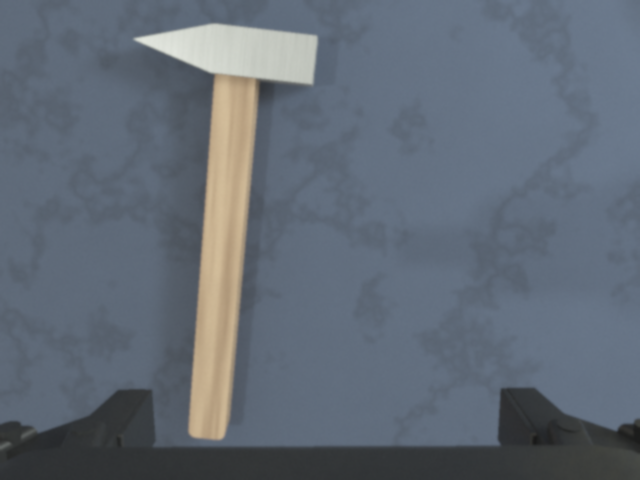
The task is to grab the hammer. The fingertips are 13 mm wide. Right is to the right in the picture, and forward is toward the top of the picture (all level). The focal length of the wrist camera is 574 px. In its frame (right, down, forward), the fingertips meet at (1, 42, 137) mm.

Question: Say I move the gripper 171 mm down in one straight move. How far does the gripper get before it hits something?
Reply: About 165 mm

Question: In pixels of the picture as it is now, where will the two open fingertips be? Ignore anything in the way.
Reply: (247, 255) and (402, 254)
